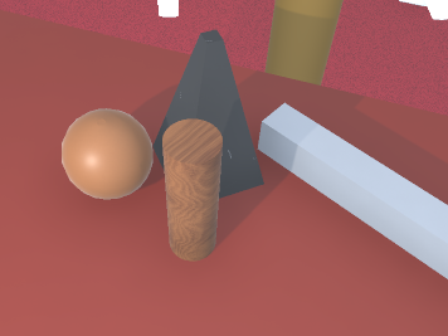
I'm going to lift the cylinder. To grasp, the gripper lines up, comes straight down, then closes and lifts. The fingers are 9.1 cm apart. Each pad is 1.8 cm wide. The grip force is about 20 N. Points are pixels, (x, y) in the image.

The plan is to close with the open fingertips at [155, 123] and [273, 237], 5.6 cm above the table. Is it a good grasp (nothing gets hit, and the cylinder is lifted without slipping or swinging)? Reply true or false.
true
